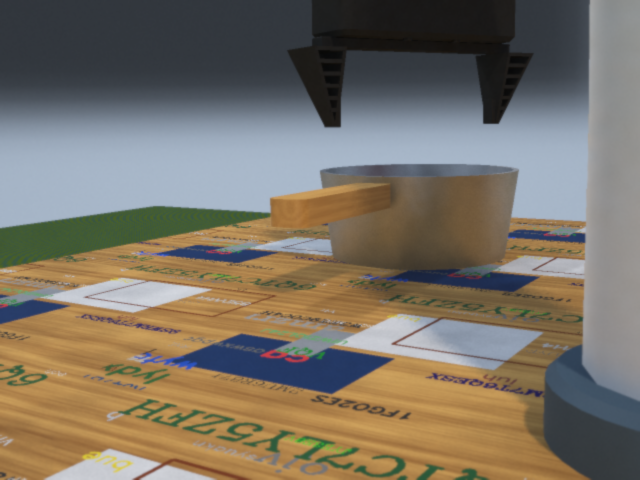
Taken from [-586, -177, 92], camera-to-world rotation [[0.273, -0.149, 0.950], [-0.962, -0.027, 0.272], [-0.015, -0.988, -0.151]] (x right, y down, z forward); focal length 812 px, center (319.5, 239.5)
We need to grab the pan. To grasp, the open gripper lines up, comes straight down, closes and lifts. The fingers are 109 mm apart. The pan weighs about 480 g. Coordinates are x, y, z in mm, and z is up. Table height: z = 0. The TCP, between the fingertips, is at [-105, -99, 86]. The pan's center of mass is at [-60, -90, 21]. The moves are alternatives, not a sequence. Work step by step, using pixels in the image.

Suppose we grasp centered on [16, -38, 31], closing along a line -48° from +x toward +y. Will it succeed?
Open fingertips: [296, 201] and [422, 192]
Their height above the table: 31 mm
Way in: clear.
Between the pads: nothing. They close 19 mm to the side of it.
Answer: No.

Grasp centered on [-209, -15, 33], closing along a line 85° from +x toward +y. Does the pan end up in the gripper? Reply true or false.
Open fingertips: [126, 231] and [318, 239]
Their height above the table: 33 mm
Way in: clear.
The fingers overlap it by 19 mm from their tips.
They meet a corner or a slope.
That's too steep for friction to hold.
Answer: false

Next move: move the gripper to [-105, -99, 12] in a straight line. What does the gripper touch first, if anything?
Path of the gripper's tip: [416, 125] to [416, 248]
Height above the table: 86 mm to 12 mm
After 34 mm, a finger hits the pan at [332, 187].
Answer: The pan

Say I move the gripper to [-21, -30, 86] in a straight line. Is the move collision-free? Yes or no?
Path of the gripper's tip: [416, 125] to [338, 124]
Height above the table: 86 mm to 86 mm
Nothing is in the way.
Answer: Yes

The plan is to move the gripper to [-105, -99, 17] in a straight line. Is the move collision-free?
Path of the gripper's tip: [416, 125] to [416, 241]
Height above the table: 86 mm to 17 mm
After 34 mm, a finger hits the pan at [332, 187].
Answer: No
